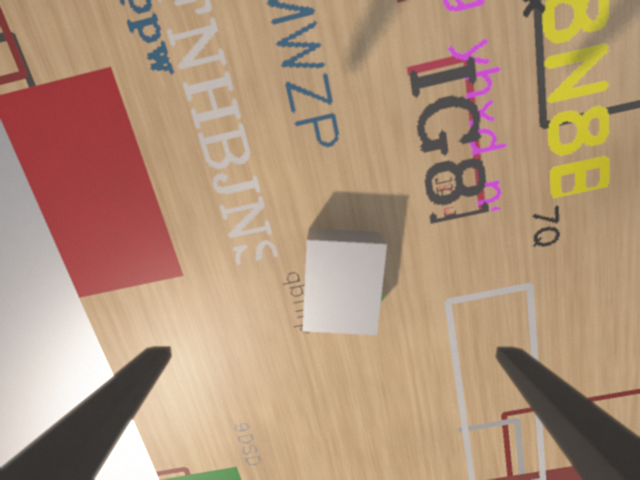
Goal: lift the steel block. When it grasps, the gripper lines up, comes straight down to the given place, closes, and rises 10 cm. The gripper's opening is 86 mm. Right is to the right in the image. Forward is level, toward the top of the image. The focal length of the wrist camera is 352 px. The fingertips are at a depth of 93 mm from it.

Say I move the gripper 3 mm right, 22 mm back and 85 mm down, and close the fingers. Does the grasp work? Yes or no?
Yes

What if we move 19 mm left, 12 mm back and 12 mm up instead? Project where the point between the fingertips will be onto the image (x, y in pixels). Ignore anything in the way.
(255, 422)

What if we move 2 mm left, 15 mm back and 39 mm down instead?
(324, 326)
